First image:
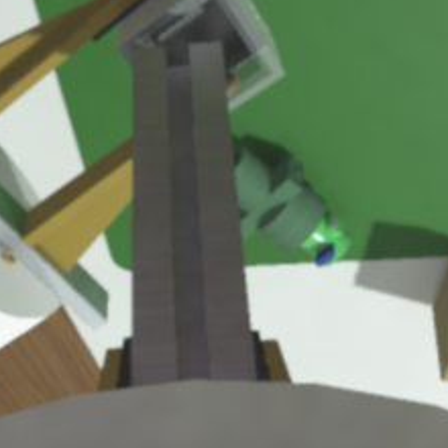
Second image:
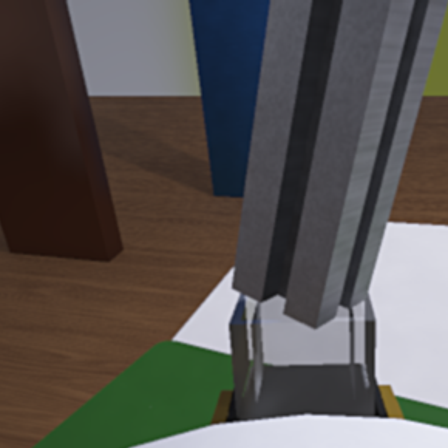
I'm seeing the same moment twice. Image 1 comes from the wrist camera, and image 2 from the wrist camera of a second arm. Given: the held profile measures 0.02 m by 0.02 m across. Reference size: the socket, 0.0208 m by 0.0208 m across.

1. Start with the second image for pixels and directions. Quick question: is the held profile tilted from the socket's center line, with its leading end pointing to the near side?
no
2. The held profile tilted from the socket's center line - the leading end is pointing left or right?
left
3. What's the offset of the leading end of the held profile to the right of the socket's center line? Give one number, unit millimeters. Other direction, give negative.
-0.5
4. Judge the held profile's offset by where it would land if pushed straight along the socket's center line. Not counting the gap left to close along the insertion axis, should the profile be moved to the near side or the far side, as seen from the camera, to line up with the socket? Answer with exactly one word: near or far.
far
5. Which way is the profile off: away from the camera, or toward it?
toward
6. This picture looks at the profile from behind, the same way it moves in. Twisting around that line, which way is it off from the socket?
Clockwise.
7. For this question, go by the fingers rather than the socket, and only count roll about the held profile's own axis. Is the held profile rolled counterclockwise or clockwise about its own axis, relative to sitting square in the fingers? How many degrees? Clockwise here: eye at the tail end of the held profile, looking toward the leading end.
0 deg
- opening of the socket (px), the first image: x=201, y=62
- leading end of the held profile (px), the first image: x=179, y=82
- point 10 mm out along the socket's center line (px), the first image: x=203, y=78
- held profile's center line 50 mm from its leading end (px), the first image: x=186, y=240
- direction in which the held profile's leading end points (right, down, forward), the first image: [0.00, -0.81, 0.59]
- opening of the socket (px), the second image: x=303, y=299
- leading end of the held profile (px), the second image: x=300, y=294
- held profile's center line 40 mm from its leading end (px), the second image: x=345, y=79
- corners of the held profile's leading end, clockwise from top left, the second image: x=231, y=288, x=288, y=264, x=366, y=299, x=315, y=329
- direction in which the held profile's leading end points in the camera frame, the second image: [-0.16, 0.82, 0.54]
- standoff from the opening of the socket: 3.2 mm
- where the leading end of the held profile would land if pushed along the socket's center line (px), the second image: x=301, y=309
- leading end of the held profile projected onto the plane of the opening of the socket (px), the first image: x=178, y=76
